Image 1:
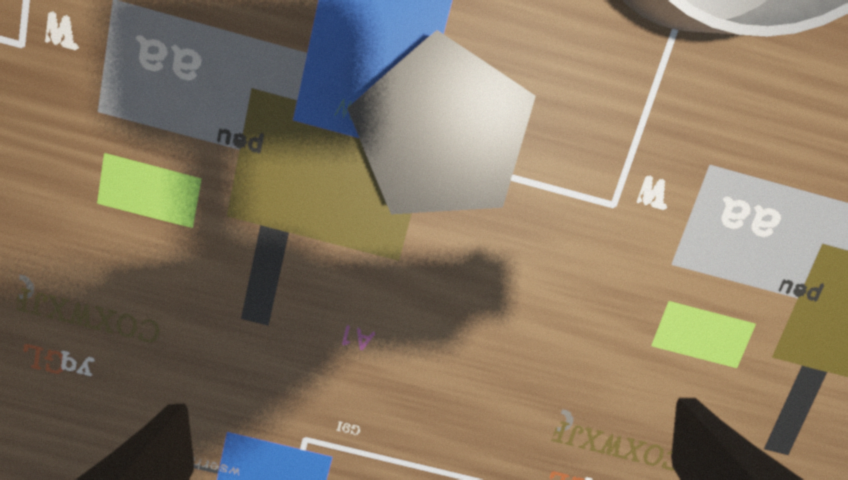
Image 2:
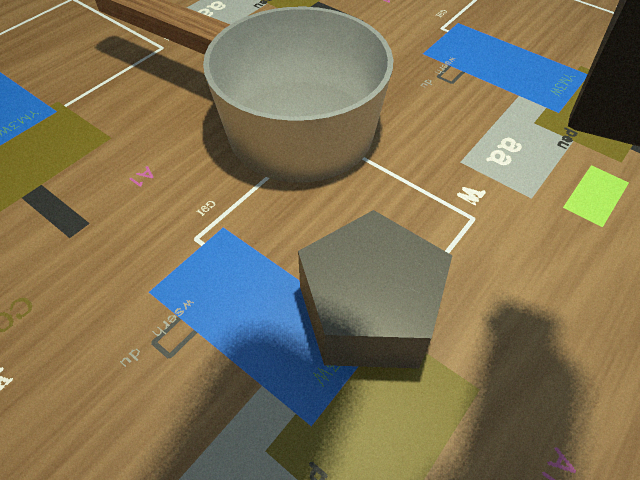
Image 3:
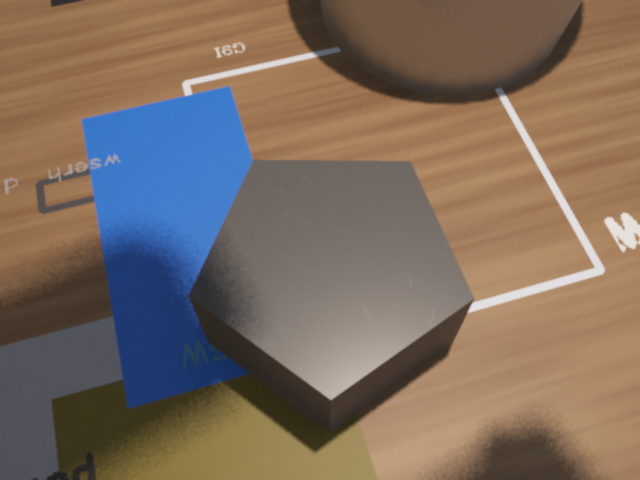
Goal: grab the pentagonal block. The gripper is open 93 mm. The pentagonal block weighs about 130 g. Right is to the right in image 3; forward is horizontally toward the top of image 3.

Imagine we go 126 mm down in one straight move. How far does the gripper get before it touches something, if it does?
All the way
